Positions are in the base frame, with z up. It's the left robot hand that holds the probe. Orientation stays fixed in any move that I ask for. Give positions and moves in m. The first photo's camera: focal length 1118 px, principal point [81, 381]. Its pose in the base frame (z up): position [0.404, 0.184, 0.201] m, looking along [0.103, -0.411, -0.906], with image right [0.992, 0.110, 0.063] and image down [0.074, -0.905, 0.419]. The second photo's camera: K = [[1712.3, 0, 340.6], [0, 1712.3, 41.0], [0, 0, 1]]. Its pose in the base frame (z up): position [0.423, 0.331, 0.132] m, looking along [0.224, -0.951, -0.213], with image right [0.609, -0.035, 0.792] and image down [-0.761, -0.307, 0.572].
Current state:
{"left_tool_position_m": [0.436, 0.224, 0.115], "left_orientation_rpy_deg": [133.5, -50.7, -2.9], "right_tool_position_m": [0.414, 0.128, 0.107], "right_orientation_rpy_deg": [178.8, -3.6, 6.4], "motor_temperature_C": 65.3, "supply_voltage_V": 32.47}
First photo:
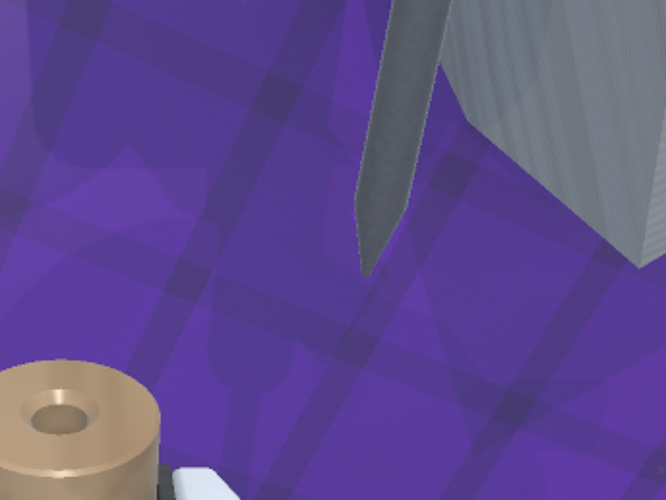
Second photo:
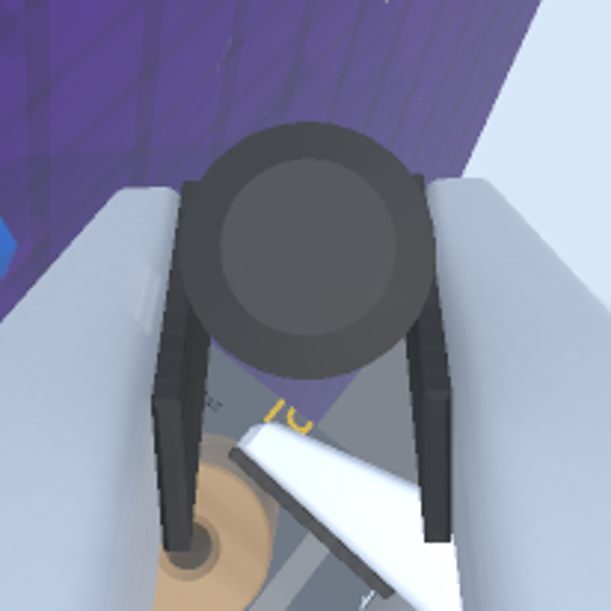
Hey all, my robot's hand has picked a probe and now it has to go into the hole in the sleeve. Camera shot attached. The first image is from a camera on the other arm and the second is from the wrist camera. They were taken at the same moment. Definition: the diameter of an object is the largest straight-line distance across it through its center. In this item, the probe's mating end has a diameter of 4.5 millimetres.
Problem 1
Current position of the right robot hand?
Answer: [0.414, 0.128, 0.107]

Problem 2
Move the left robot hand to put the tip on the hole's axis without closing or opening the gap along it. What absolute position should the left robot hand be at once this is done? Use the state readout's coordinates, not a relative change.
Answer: [0.408, 0.220, 0.121]

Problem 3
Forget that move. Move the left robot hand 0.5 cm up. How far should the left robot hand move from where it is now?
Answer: [0.000, 0.000, 0.005]
